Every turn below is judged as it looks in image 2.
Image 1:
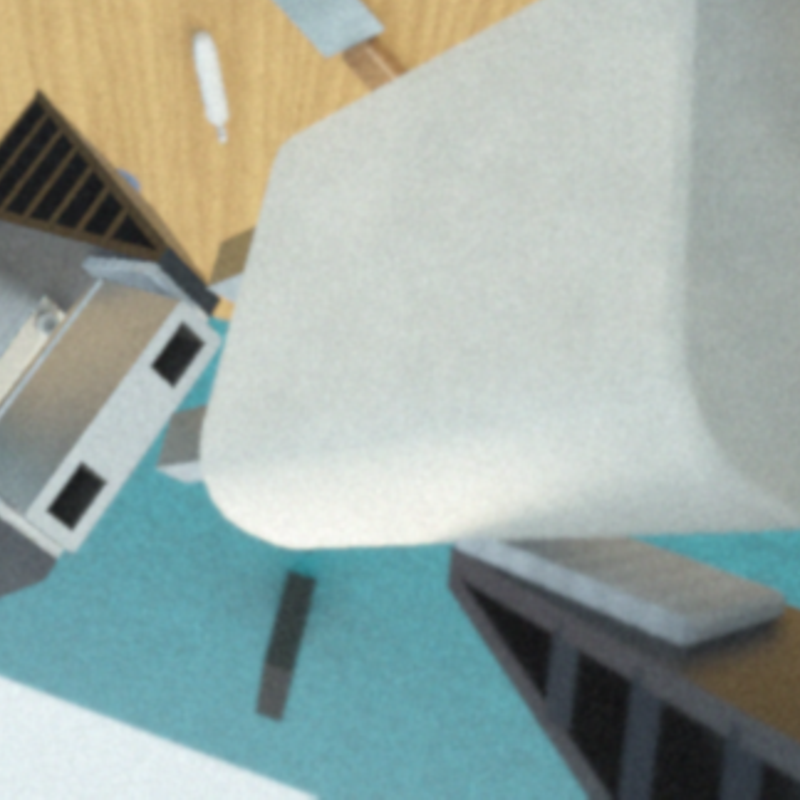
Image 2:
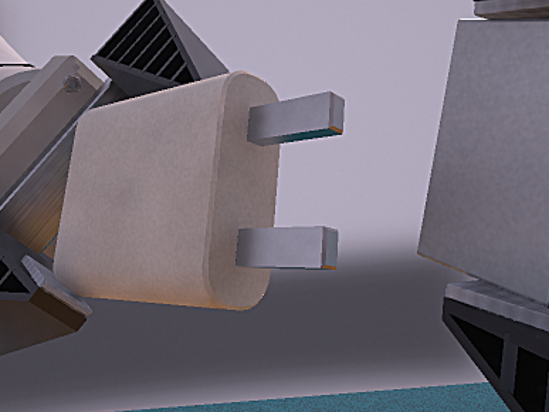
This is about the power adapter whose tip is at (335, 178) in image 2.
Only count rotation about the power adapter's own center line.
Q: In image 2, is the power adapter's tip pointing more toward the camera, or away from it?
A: Toward

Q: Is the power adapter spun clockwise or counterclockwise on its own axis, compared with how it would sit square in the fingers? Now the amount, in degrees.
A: 24° counterclockwise
